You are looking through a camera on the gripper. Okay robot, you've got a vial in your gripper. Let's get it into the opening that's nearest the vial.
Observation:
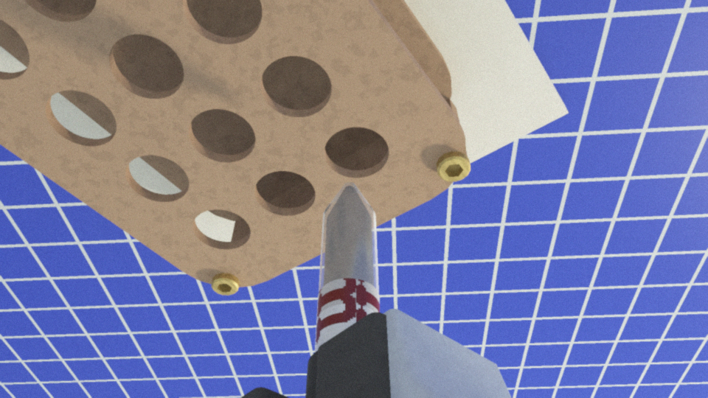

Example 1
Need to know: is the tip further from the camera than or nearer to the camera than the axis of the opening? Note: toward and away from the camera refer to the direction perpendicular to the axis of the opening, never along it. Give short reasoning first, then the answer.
Tip at (349, 186), opening at (356, 153)
Gap along the axis ≈ 10.5 mm
Pushed straight in, it lands at (349, 148)
Its miss has a component of 4.5 px nearer to the camera
Scale that way ≈ 4.23 px/mm
Offset = 4.5 / 4.23 = 1.1 mm
So: nearer
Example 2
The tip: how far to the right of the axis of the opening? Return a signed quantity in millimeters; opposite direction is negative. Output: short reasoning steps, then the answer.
Tip at (349, 186), opening at (356, 153)
Gap along the axis ≈ 10.5 mm
Pushed straight in, it lands at (349, 148)
Its miss has a component of 6.7 px to the left
Scale that way ≈ 5.37 px/mm
Offset = 6.7 / 5.37 = 1.2 mm
So: -1.2
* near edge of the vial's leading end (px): (349, 181)
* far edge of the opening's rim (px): (356, 177)
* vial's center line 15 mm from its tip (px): (349, 251)
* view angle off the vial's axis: 41°
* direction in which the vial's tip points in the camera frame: [0.01, -0.67, 0.74]
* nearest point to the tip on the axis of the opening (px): (356, 191)
